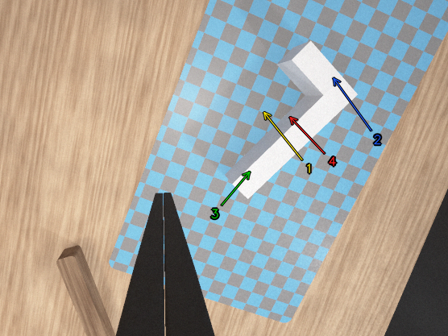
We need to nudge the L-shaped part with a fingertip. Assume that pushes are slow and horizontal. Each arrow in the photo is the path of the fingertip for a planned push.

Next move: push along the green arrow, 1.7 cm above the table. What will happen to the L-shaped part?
It slides along with almost no turn.
